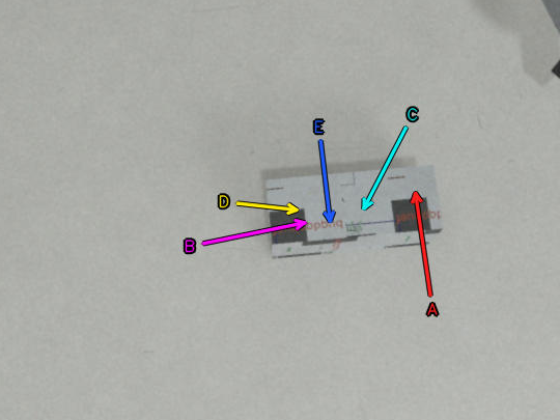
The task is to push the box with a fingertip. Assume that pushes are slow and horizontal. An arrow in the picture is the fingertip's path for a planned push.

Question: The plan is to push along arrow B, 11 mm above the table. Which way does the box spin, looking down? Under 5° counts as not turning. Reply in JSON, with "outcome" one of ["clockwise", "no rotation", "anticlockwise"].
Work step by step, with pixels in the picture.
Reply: The push goes from [203, 243] to [304, 222].
In the picture, it goes mostly right.
The center of mass is at [350, 213].
The push's line passes through the center of mass.
Pushing right, through the center of mass, slides it with almost no turn.
Answer: {"outcome": "no rotation"}
